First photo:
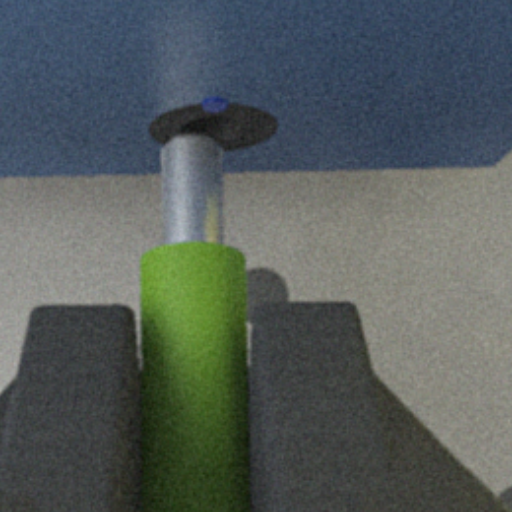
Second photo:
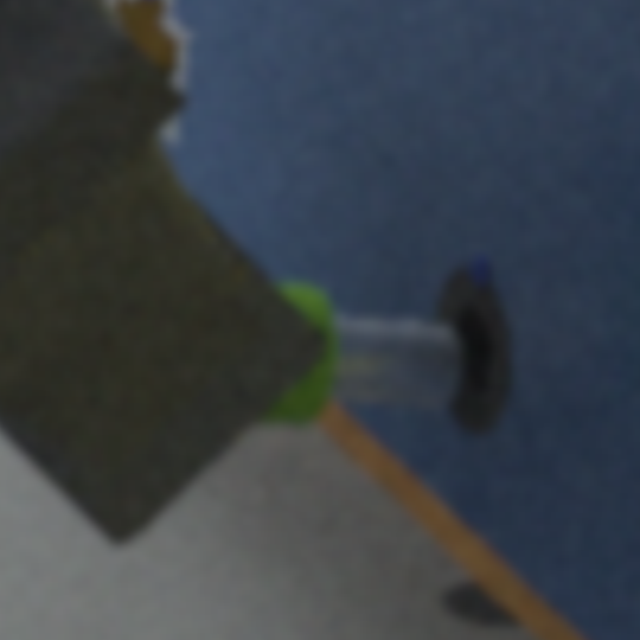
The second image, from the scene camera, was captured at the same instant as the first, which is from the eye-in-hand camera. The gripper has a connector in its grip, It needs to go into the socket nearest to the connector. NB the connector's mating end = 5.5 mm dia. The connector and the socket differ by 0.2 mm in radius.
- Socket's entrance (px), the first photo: (213, 129)
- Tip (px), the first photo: (192, 143)
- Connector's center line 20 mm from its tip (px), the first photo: (194, 360)
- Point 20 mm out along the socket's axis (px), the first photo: (216, 358)
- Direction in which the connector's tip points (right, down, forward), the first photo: [-0.01, -0.99, 0.12]
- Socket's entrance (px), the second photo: (472, 350)
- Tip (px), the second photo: (450, 368)
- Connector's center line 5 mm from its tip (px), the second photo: (384, 363)
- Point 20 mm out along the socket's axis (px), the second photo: (196, 366)
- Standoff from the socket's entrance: 0.4 mm
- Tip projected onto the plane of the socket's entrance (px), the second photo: (456, 368)
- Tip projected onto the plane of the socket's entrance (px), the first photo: (191, 139)

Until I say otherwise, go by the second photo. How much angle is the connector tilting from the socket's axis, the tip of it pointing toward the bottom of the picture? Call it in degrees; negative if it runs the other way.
7.1

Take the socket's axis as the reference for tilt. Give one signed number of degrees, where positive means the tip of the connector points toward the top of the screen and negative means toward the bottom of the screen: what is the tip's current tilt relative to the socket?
-7.1

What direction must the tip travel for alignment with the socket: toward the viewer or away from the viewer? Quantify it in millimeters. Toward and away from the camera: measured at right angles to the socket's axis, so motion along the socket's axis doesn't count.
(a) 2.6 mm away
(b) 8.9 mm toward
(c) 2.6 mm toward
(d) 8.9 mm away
c

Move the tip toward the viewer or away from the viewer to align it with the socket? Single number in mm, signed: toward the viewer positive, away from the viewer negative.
2.6

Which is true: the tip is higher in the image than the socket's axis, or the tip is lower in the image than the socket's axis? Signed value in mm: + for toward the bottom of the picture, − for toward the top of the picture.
1.1

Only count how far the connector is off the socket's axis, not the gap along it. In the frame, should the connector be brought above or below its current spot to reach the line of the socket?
Above

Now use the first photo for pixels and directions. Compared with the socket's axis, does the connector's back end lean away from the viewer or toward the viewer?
Toward

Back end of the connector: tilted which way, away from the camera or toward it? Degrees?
Toward the camera, 7.7°
